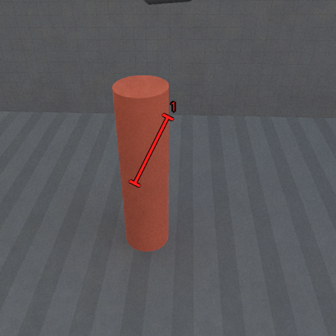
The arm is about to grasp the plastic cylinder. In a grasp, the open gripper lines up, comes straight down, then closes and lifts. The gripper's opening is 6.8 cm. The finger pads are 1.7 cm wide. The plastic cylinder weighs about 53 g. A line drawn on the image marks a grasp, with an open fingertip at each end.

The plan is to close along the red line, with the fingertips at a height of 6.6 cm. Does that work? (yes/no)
yes
